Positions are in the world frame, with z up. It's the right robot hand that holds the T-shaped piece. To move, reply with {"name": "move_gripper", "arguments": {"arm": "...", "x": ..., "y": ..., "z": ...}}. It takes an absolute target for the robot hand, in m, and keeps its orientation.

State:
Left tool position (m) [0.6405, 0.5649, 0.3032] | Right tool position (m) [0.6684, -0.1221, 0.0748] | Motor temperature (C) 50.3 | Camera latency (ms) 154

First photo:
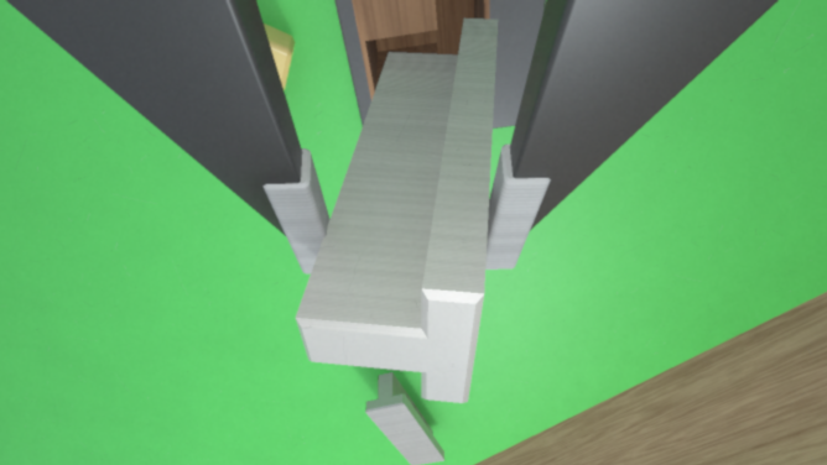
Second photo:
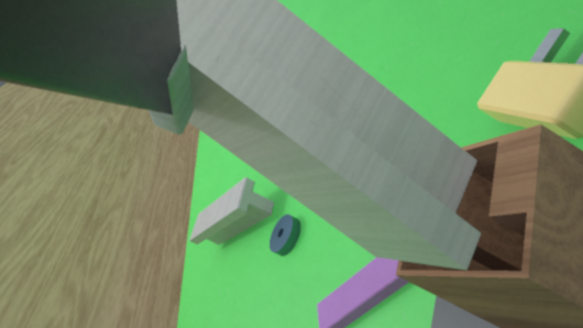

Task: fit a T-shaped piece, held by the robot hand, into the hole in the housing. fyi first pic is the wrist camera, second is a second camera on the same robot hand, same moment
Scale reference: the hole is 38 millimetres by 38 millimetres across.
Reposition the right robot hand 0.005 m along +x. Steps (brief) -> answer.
Now at [0.6684, -0.1221, 0.0748]
Move by [0.0050, 0.0000, 0.0000]
x: 0.6684 + 0.0050 = 0.6734
y: -0.1221 + 0.0000 = -0.1221
z: 0.0748 + 0.0000 = 0.0748
Answer: {"name": "move_gripper", "arguments": {"arm": "right", "x": 0.6734, "y": -0.1221, "z": 0.0748}}
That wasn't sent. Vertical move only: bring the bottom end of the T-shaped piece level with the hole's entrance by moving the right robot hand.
{"name": "move_gripper", "arguments": {"arm": "right", "x": 0.6684, "y": -0.1221, "z": 0.0703}}
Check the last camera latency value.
154 ms
